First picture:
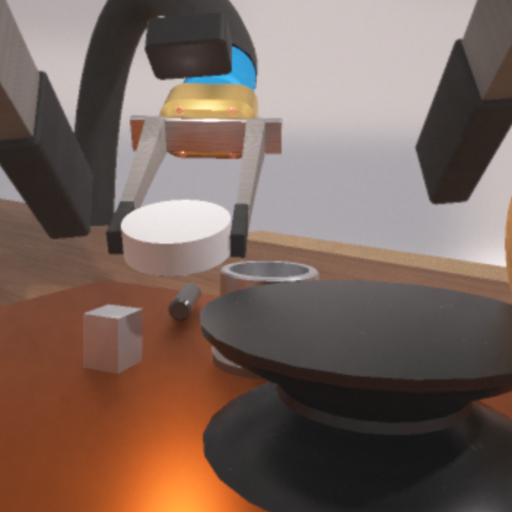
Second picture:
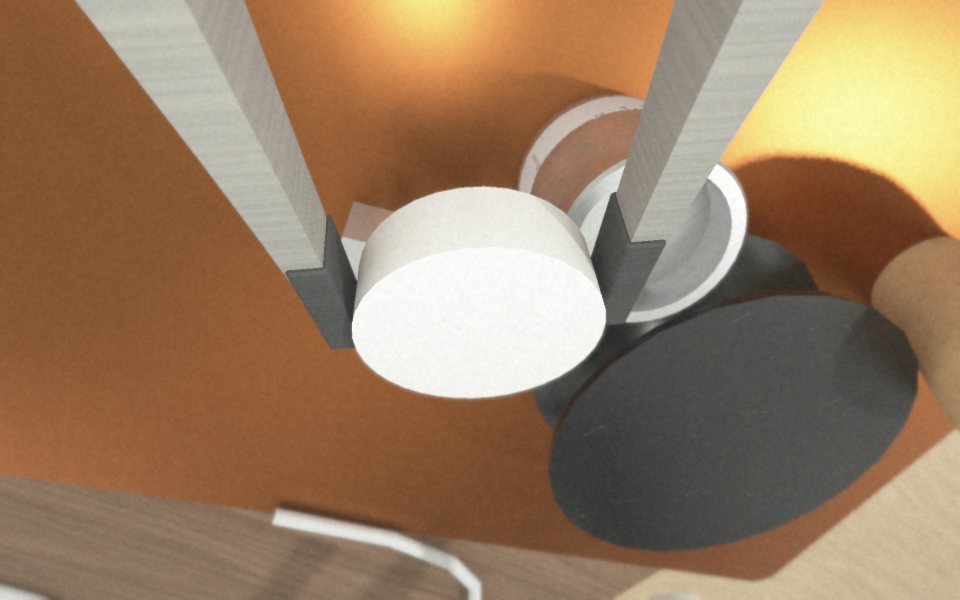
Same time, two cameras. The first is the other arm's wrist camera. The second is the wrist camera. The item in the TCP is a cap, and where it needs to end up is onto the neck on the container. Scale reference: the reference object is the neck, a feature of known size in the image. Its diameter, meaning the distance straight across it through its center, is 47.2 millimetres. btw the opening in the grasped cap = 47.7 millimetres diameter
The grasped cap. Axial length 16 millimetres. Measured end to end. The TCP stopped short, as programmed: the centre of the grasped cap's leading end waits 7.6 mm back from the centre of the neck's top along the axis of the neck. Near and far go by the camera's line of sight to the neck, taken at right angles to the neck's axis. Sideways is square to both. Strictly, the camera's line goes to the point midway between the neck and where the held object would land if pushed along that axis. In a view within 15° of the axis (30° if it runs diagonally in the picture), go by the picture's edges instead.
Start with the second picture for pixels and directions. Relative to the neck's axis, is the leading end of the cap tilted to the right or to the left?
right
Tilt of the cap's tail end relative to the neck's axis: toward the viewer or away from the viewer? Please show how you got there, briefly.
Leading end at (475, 278)
10 mm back along its center line: (478, 312)
If it were straight, that would be at (479, 302)
The difference has a component of 10.2 px away from the viewer
At about 4.02 px/mm, that's 10.2 / 4.02 = 2.5 mm
Its tail end leans asin(2.5 / 10) = 14° that way, so its leading end points toward the viewer
Answer: away
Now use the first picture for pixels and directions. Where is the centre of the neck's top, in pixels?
(269, 269)
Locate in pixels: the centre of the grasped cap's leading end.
(178, 251)
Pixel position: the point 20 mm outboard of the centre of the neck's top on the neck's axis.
(270, 227)
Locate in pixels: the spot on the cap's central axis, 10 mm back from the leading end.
(177, 232)
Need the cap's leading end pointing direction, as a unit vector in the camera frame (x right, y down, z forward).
[0.02, 0.94, 0.33]
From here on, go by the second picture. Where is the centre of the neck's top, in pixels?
(652, 246)
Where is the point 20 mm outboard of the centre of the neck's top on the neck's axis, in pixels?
(688, 289)
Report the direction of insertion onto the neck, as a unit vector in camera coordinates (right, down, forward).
[-0.09, -0.55, 0.83]
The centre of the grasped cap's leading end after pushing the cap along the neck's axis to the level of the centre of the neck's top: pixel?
(472, 261)
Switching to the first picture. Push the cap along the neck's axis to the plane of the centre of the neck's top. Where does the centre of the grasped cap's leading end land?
(178, 266)
